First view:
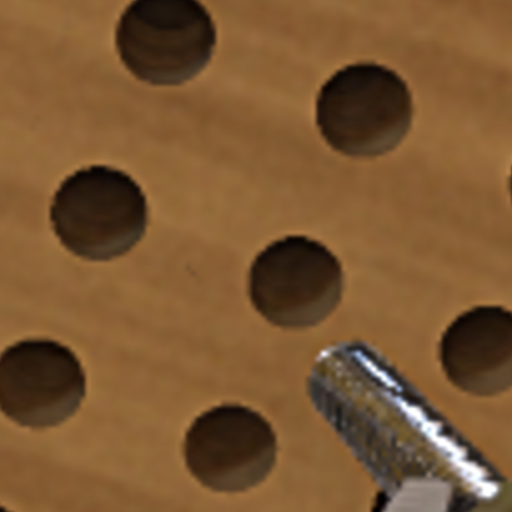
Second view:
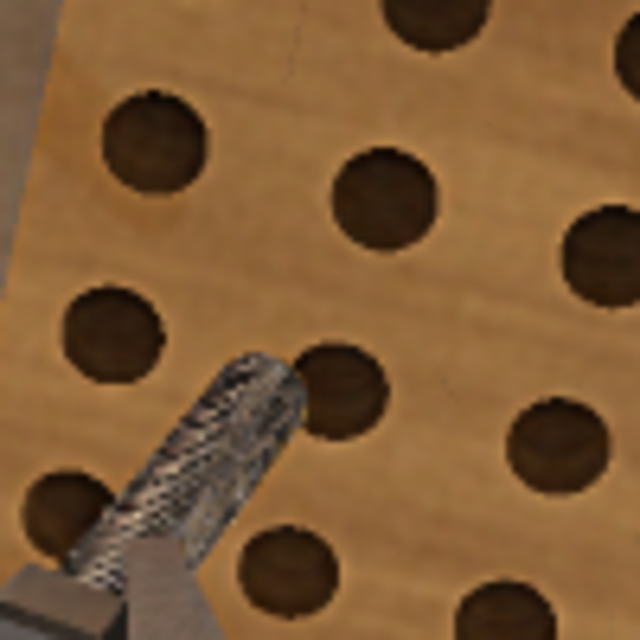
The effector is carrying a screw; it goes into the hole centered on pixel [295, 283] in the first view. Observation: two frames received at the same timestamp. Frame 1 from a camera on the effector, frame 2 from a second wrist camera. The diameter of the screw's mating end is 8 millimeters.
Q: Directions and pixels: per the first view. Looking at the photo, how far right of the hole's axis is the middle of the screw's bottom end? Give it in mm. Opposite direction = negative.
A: 3.1
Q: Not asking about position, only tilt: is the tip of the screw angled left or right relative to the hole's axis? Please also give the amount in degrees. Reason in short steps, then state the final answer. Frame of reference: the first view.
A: Tip at [348, 380]
30 mm back along its center line: [454, 498]
If it were straight, that would be at [376, 504]
The difference has a component of 78.4 px right
At about 12.98 px/mm, that's 78.4 / 12.98 = 6.0 mm
Its rear end leans asin(6.0 / 30) = 12° that way, so its tip points left
=> Left, 12 deg
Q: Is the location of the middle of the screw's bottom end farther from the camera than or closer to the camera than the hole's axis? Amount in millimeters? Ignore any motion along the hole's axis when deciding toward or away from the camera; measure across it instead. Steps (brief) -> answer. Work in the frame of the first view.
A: The first view: tip at [348, 380], hole at [295, 283]
The second view: tip at [263, 395], hole at [335, 391]
Let g be the gap along the axis, d the offset away from the first view's camera, and s the offset to the right in the first view
s ≈ 3.1 mm
In the first view it looks 9.4 mm out along the axis: 0.28 g + 0.96 d - 0.03 s = 9.4
In the second view it looks 1.4 mm out along the axis: 0.39 g - 0.81 d + 0.44 s = 1.4
Solving: g = 12.8 mm, d = 6.1 mm
=> Farther, 6.1 mm
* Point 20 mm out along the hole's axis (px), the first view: [306, 347]
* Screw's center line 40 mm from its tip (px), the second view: [86, 625]
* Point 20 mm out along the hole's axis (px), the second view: [316, 488]
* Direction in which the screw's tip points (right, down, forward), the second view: [0.38, -0.34, 0.86]
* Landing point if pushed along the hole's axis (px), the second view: [278, 337]
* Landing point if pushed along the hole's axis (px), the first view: [339, 337]
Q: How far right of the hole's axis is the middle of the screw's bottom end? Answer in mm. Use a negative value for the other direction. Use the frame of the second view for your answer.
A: -5.8
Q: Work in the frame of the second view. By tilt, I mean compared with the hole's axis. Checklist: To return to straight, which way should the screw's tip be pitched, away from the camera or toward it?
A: The tip should be pitched 4° away from the camera.
